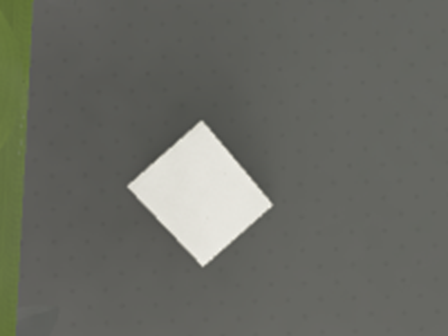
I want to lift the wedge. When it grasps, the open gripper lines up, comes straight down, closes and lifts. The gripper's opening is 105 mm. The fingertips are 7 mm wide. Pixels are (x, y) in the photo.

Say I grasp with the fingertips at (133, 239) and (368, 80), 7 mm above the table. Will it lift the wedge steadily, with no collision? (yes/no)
yes
